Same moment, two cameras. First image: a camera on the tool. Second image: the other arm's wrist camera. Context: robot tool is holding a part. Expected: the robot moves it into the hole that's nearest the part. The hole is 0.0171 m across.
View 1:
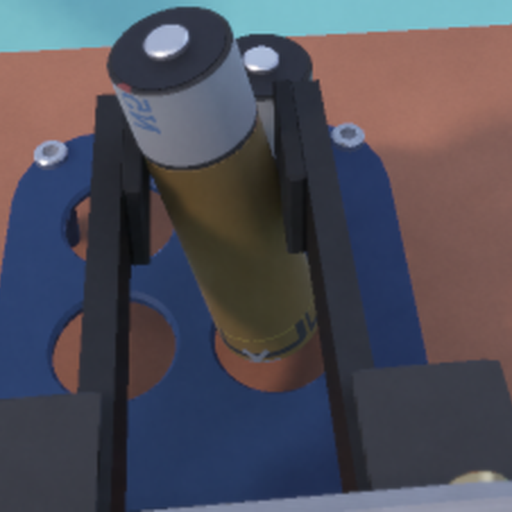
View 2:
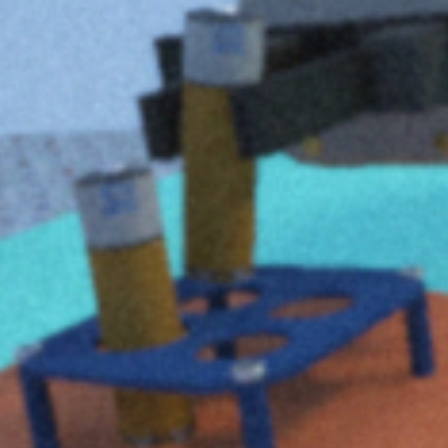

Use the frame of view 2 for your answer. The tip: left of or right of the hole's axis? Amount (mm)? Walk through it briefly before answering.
Tip at x=218, y=271, hole at x=216, y=298
Gap along the axis ≈ 5.2 mm
Pushed straight in, it lands at x=222, y=296
Its miss has a component of 6.2 px right
Scale that way ≈ 5.13 px/mm
Offset = 6.2 / 5.13 = 1.2 mm
Answer: Right, 1.2 mm

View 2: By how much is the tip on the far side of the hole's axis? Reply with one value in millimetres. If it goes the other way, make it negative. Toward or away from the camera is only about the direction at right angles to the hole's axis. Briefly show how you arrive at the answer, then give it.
View 2: tip at x=218, y=271, hole at x=216, y=298
View 1: tip at x=270, y=316, hole at x=275, y=334
Let g be the gap along the axis, d the offset away from view 2's camera, and s the offset to the right in view 2
s ≈ 1.2 mm
In view 2 it looks 5.1 mm out along the axis: 0.97 g + 0.26 d = 5.1
In view 1 it looks 2.2 mm out along the axis: 0.58 g - 0.6 d - 0.55 s = 2.2
Solving: g = 5.2 mm, d = 0.3 mm
Answer: 0.3

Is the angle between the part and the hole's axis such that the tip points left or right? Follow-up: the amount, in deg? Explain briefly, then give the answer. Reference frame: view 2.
Tip at x=218, y=271
50 mm back along its center line: x=223, y=14
If it were straight, that would be at x=176, y=12
The difference has a component of 45.7 px right
At about 5.48 px/mm, that's 45.7 / 5.48 = 8.3 mm
Its tail end leans asin(8.3 / 50) = 10° that way, so its tip points left
Answer: Left, 10 degrees

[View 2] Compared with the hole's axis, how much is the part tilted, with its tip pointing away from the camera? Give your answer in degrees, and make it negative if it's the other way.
7
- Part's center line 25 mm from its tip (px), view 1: x=224, y=196
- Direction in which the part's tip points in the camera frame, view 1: [0.23, 0.77, 0.59]
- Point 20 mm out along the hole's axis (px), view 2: x=200, y=198
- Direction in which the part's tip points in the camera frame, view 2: [-0.06, 0.93, 0.36]
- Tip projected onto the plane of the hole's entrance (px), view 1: x=270, y=340

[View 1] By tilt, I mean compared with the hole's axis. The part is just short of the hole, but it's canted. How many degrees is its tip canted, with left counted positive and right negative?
-12°

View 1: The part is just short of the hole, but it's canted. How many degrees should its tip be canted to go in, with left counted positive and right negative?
+12°

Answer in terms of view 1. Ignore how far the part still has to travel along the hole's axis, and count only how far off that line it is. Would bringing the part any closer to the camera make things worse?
Yes

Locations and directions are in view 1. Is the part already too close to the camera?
Yes

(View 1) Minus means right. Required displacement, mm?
-0.7 mm

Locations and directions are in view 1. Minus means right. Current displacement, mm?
0.7 mm
